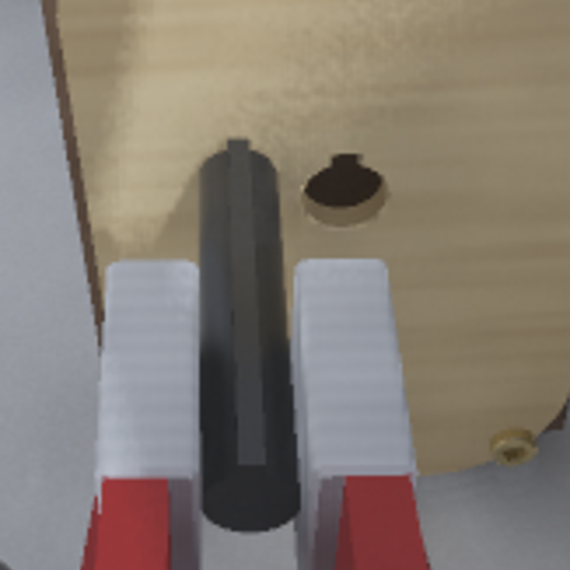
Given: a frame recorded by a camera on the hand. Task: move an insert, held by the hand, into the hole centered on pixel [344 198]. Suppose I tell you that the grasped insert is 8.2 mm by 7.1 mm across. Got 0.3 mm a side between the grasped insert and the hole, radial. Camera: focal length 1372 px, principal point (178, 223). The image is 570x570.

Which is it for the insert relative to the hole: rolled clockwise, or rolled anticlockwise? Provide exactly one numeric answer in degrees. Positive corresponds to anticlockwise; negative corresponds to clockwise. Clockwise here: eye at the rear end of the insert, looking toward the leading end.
-3
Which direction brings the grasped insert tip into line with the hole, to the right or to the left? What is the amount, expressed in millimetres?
9.4 mm right
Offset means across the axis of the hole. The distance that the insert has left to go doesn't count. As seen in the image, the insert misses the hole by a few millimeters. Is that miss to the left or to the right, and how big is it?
To the left, 9.4 mm
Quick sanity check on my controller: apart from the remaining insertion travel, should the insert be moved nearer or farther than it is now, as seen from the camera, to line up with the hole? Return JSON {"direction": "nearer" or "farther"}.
{"direction": "farther"}
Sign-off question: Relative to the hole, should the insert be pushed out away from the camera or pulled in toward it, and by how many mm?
Out away from the camera, 4.5 mm
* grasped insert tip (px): (237, 178)
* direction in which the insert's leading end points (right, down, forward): [0.00, -0.69, 0.72]
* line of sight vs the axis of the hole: 43°
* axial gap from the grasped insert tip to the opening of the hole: 1.1 mm
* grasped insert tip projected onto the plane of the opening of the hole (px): (237, 170)
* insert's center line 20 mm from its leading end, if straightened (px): (245, 347)
